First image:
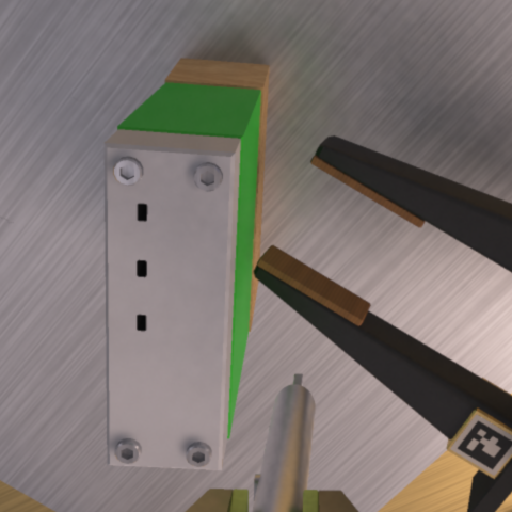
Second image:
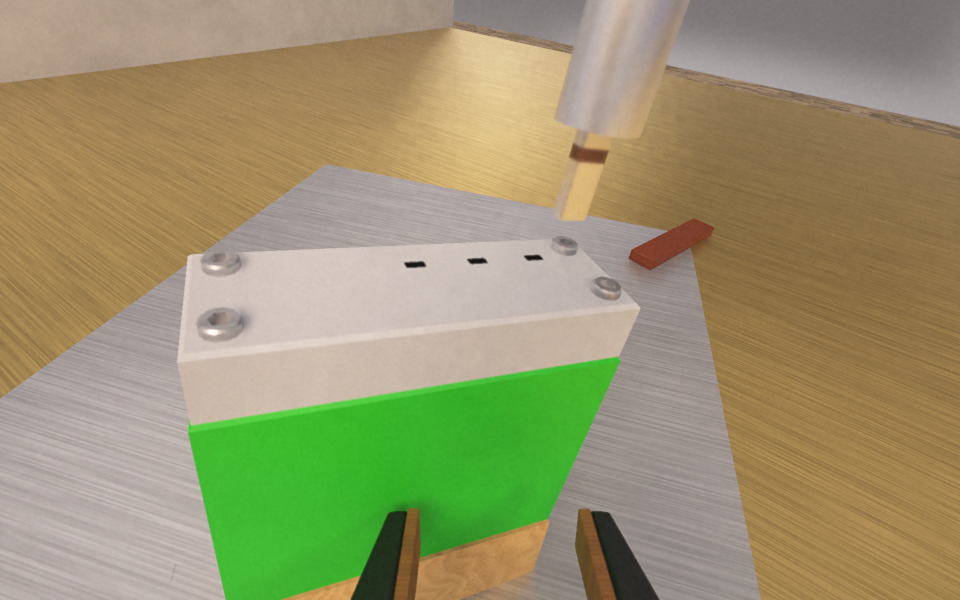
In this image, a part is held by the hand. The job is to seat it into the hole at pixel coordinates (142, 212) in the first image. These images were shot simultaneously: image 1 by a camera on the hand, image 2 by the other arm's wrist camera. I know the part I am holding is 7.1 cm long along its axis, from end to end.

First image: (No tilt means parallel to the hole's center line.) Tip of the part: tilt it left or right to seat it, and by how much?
Left by 4°

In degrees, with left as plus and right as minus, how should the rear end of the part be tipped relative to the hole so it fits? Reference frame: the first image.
-4°

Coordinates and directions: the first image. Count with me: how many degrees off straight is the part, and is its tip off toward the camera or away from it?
2 degrees, away from the camera.

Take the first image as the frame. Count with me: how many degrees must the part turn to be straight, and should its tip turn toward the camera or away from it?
2 degrees, toward the camera.

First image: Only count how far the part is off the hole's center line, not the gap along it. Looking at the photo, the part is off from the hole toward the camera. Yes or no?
No

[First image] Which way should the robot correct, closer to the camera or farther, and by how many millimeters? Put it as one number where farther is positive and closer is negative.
-14.2 mm

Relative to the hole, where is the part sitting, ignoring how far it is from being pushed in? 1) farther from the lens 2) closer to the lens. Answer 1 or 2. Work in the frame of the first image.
1

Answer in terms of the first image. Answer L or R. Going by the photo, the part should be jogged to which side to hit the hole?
L
